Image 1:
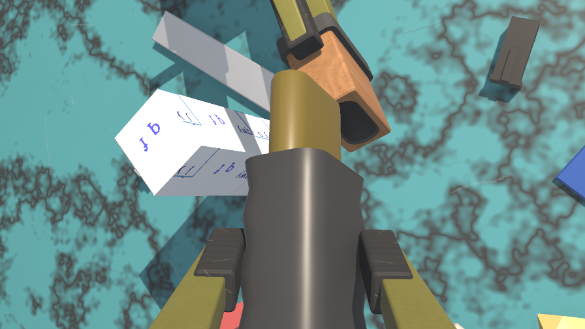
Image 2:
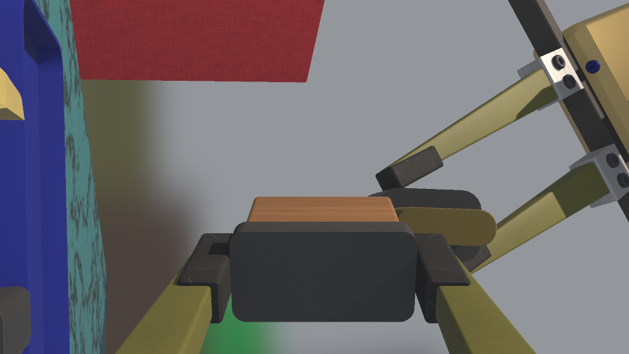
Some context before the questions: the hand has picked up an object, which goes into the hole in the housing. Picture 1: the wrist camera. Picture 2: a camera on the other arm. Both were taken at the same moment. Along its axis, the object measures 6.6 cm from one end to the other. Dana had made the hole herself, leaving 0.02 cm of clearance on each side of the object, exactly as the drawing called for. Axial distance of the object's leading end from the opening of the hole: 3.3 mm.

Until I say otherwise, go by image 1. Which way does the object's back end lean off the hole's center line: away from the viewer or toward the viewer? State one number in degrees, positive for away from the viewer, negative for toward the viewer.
5
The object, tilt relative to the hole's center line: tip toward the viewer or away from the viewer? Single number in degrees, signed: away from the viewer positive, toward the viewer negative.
-5
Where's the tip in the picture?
(307, 92)
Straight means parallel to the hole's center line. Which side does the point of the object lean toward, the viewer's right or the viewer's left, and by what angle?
The viewer's right, 18°
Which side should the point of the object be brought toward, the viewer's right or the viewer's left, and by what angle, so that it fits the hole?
The viewer's left, 18°
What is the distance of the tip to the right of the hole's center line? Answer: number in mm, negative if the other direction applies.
-7
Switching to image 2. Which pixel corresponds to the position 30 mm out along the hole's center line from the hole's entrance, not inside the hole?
(321, 185)
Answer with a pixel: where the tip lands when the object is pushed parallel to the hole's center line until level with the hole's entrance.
(449, 232)
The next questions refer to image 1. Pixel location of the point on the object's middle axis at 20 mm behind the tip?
(306, 181)
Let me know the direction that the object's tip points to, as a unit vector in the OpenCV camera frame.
[0.01, -0.94, 0.35]
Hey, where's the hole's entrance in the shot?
(352, 124)
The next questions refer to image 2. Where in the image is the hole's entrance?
(322, 227)
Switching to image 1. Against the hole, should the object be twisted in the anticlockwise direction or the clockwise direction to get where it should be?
clockwise
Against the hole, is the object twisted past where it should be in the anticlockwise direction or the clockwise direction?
anticlockwise
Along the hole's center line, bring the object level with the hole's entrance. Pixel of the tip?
(303, 80)
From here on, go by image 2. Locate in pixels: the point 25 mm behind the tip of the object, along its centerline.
(423, 224)
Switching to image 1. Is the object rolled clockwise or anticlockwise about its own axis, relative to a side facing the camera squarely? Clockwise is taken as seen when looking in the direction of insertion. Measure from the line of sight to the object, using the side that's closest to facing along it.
Anticlockwise
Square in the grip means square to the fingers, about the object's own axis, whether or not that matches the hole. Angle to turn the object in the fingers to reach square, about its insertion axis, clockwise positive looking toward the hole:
+29°
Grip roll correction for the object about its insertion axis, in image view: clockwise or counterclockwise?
clockwise
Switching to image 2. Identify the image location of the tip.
(446, 226)
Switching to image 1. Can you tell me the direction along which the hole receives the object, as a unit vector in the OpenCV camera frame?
[-0.27, -0.83, 0.48]
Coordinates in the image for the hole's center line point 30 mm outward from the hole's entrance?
(394, 228)
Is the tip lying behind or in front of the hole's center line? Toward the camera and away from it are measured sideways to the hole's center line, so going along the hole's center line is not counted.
In front
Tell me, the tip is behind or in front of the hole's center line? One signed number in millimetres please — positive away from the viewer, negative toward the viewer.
-26
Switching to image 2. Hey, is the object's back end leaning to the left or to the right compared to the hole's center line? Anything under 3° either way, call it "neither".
Left
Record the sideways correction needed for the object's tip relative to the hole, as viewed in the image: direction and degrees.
Left, 6°
